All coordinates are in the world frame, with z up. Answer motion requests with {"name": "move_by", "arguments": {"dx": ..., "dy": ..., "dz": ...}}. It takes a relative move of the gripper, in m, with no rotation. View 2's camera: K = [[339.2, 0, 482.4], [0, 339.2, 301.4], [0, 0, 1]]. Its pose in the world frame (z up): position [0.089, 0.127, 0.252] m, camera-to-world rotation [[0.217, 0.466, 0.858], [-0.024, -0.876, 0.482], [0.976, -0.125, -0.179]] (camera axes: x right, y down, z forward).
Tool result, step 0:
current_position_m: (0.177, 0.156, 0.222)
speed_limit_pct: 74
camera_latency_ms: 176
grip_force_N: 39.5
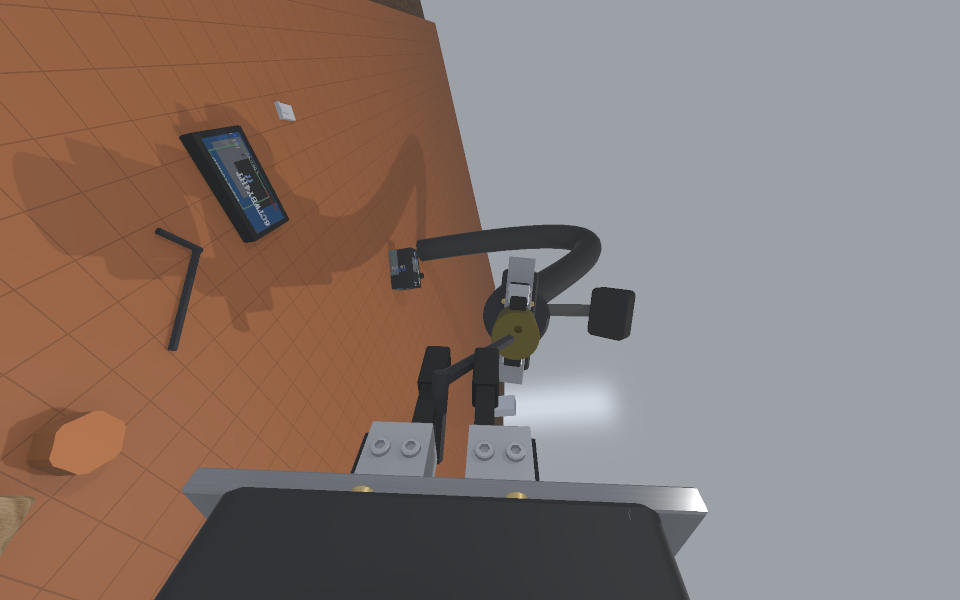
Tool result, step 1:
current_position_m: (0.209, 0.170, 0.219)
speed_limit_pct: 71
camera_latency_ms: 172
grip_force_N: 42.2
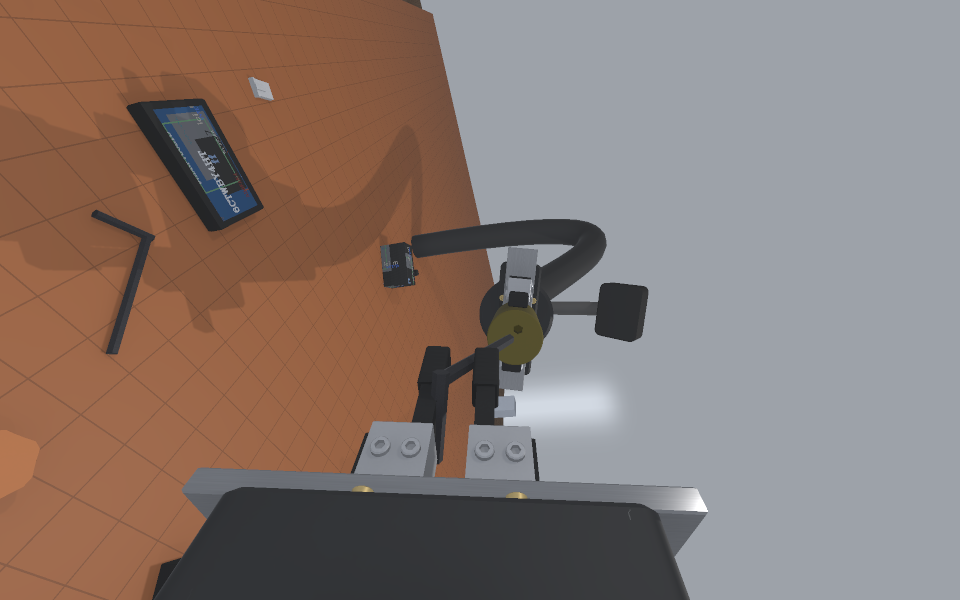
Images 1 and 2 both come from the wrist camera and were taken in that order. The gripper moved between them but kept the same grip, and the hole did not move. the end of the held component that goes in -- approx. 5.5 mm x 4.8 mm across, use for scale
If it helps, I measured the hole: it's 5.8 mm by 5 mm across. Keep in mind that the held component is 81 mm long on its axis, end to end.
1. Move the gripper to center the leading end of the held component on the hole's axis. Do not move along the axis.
{"name": "move_by", "arguments": {"dx": 0.001, "dy": -0.001, "dz": 0.004}}
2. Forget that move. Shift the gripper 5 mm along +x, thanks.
{"name": "move_by", "arguments": {"dx": 0.005, "dy": 0.000, "dz": 0.000}}
